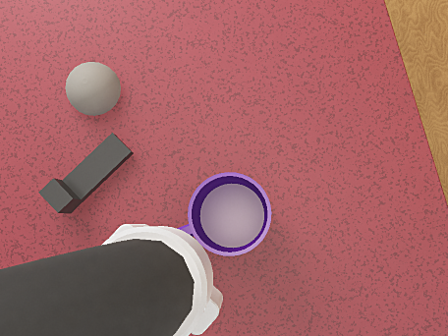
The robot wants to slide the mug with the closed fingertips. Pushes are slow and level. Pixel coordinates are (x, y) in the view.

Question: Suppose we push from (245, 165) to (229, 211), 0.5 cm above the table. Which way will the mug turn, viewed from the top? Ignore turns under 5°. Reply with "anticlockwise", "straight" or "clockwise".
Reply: straight

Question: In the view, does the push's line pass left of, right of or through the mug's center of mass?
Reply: Through it

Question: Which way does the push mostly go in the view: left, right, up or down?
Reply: down
